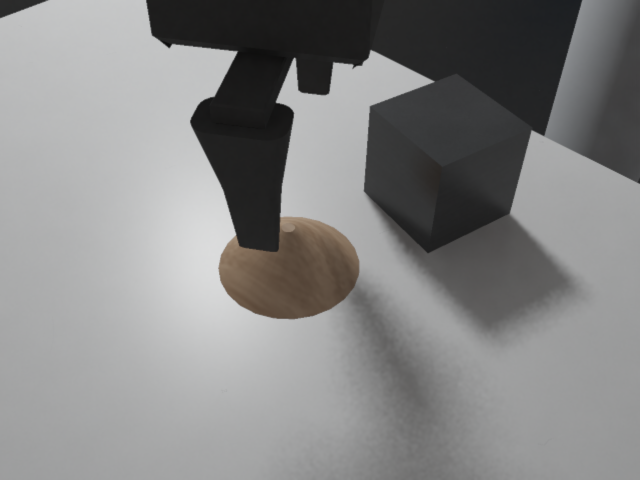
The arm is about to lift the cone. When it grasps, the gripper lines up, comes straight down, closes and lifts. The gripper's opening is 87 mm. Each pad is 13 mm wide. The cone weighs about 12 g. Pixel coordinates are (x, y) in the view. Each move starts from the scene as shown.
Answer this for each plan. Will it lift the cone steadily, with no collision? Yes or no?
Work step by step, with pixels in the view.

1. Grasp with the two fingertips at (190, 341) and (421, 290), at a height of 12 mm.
Way in: clear.
Between the pads: nothing. They close 17 mm to the side of it.
Answer: No

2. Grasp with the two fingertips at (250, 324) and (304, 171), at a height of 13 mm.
Way in: clear.
The fingers overlap it by 8 mm from their tips.
They meet a corner or a slope.
That's too steep for friction to hold.
Answer: No
